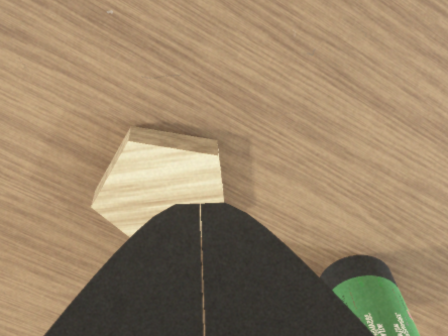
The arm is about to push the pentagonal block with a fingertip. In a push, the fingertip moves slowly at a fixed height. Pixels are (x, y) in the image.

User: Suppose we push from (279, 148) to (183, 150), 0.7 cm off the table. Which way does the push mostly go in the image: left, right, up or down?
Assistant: left

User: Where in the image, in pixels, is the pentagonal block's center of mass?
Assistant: (164, 190)

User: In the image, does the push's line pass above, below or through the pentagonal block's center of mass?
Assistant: Above it

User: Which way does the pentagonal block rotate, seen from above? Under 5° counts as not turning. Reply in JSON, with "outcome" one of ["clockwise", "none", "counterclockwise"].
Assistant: {"outcome": "counterclockwise"}
